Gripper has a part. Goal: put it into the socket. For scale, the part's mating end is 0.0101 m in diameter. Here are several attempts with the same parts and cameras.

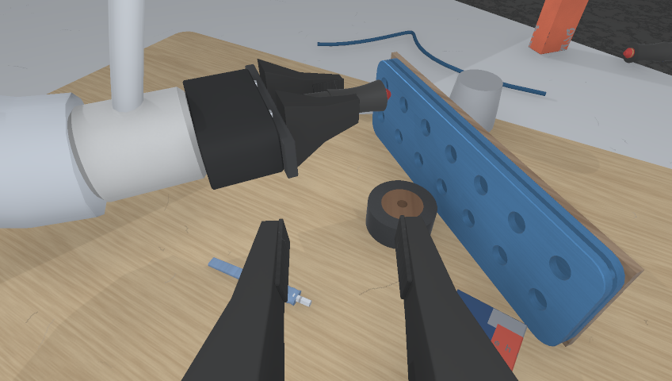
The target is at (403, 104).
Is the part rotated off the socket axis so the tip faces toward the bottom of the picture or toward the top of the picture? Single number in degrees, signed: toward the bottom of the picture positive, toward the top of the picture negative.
0

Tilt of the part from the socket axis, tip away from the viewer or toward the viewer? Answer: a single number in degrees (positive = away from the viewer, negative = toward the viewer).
-1

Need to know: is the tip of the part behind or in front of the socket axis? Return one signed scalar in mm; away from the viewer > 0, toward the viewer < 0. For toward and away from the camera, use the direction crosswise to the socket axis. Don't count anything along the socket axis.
-3.5

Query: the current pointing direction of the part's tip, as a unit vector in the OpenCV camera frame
[0.93, -0.24, 0.27]

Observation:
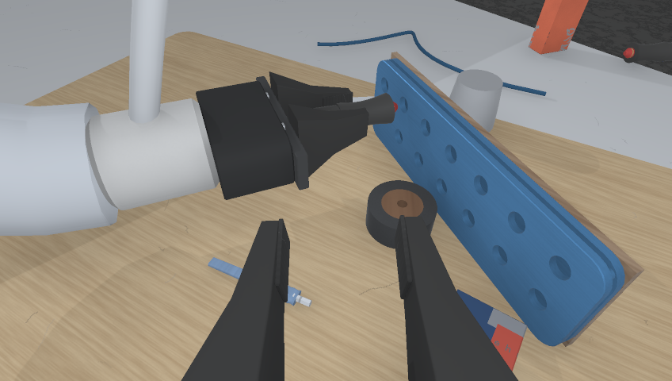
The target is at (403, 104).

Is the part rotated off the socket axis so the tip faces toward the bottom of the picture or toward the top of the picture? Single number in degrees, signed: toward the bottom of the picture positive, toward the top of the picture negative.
0

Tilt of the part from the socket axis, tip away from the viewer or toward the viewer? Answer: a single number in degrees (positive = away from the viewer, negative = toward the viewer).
0

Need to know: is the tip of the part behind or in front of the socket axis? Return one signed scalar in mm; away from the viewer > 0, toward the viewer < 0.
0.0

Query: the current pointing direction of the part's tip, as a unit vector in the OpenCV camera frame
[0.93, -0.25, 0.28]

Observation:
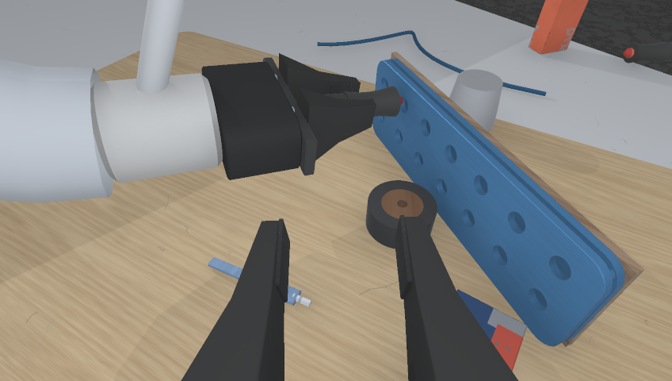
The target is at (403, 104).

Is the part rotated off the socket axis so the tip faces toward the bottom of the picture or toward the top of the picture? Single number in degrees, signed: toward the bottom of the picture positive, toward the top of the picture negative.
+4

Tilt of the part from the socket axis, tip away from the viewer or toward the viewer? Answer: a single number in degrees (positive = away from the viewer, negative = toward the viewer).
+3

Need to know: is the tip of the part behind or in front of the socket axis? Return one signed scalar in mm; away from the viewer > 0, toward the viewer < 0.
+1.3

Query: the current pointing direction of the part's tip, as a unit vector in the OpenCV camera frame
[0.92, -0.19, 0.34]

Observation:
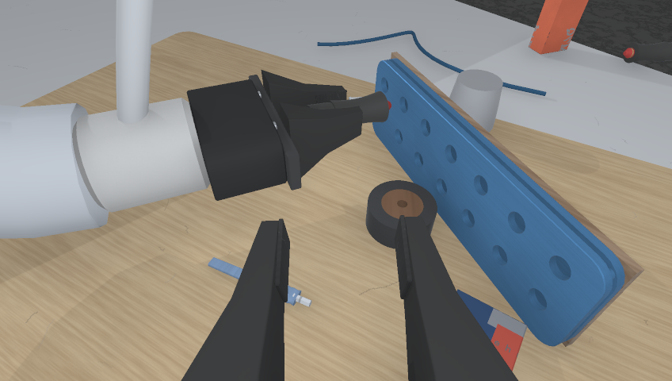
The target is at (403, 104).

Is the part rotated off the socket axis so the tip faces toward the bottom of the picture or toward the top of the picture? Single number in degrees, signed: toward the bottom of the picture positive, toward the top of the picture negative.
+1

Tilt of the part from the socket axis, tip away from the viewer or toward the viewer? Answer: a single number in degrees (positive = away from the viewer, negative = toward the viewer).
+3

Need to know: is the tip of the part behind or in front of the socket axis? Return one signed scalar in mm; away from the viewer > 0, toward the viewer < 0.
-0.6

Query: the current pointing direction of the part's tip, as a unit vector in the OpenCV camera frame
[0.91, -0.25, 0.33]

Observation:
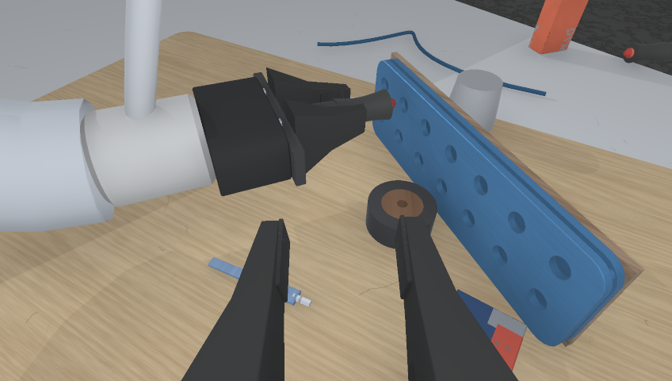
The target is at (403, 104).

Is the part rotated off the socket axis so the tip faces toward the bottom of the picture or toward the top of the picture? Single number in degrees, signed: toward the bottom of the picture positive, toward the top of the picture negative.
0

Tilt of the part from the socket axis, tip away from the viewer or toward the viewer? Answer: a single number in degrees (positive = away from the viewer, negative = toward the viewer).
0

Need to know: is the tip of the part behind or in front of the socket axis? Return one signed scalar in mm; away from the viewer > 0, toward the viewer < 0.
-0.8

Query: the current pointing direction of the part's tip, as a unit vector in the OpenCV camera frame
[0.93, -0.25, 0.28]

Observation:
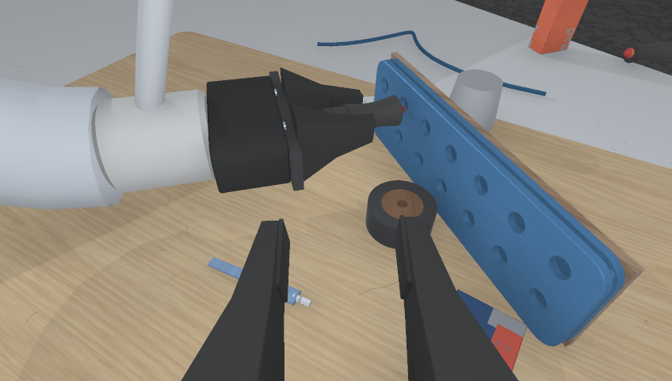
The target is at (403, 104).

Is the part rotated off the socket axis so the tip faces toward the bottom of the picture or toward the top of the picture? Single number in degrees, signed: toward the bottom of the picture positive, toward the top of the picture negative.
+1

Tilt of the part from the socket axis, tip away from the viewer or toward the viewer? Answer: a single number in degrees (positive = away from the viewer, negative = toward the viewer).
+2

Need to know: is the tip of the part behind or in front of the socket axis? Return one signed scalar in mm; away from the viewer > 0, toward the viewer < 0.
-4.1

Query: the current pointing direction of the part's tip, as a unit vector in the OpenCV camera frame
[0.92, -0.24, 0.32]

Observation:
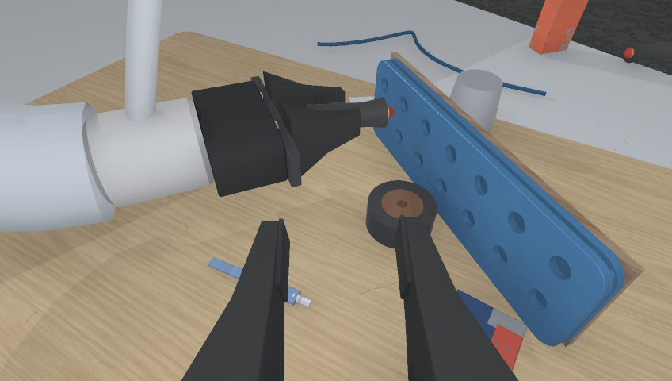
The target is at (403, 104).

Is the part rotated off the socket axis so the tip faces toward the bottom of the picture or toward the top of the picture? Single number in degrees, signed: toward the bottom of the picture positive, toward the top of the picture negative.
+6

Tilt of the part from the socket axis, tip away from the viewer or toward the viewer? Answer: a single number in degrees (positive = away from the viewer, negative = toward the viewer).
-8

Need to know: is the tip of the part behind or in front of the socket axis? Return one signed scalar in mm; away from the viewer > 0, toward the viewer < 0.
+0.4

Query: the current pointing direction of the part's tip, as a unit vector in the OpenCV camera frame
[0.98, -0.12, 0.16]

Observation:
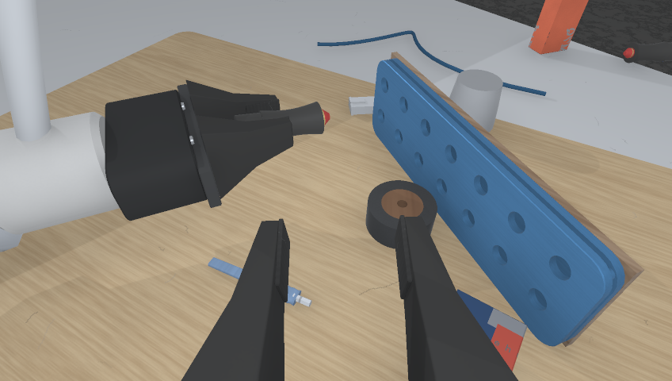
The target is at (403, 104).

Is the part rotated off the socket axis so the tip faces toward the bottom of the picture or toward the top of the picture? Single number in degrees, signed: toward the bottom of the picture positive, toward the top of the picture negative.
+2

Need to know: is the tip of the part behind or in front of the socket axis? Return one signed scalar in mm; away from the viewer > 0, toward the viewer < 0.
-1.8

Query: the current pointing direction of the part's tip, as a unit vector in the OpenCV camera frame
[0.93, -0.22, 0.28]
